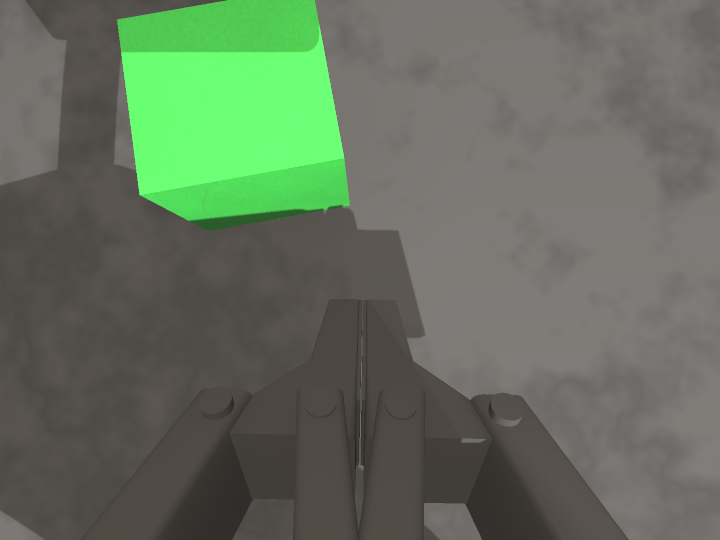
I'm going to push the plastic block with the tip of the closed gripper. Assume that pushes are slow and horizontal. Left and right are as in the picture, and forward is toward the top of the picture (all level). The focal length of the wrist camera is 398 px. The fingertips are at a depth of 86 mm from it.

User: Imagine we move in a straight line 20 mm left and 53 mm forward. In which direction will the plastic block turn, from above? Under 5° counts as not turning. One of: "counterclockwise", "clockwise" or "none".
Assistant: counterclockwise

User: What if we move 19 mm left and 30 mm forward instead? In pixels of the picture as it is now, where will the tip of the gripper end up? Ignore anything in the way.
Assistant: (275, 201)

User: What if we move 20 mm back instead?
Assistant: (362, 432)

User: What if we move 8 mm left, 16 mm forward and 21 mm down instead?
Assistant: (331, 272)

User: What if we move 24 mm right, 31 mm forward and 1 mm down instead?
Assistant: (469, 197)

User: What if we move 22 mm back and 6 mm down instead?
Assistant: (362, 434)
